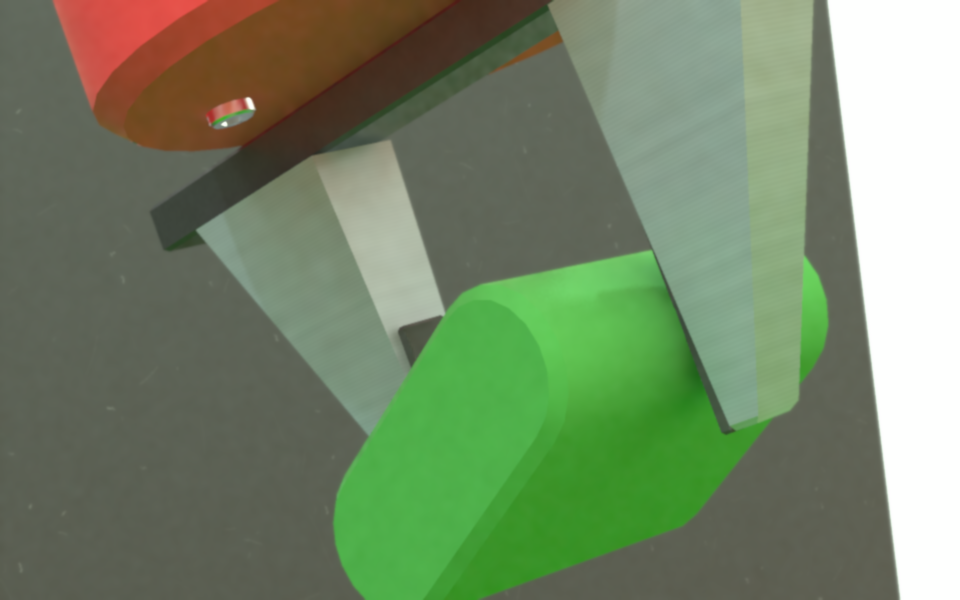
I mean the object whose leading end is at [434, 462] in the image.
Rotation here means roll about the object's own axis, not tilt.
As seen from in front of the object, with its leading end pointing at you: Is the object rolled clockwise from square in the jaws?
no
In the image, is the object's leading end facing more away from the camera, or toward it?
toward
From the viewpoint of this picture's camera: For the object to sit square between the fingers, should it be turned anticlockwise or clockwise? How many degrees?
clockwise, 26.4°
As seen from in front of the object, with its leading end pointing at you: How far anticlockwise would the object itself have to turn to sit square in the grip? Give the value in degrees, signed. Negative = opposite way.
-26.4
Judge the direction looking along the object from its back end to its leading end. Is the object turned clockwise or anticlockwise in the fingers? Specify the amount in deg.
clockwise, 26.4°
